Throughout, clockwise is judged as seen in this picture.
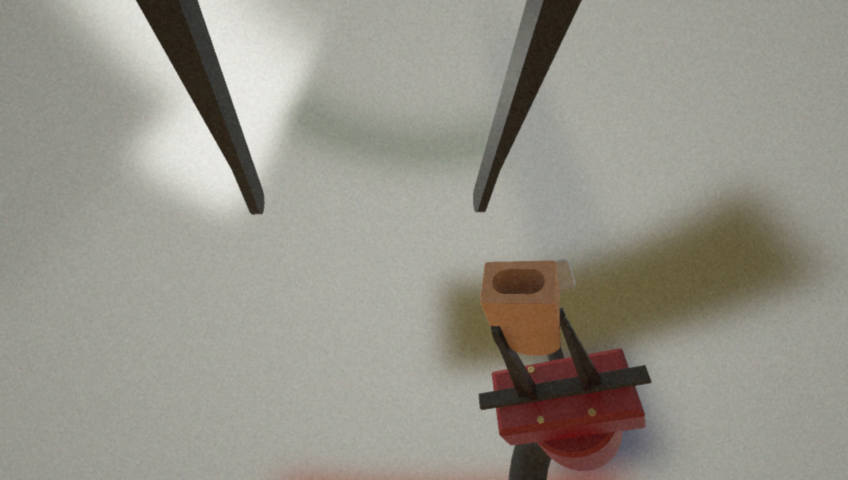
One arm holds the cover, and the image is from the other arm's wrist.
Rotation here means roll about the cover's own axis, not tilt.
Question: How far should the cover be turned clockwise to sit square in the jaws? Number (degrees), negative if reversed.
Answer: -12
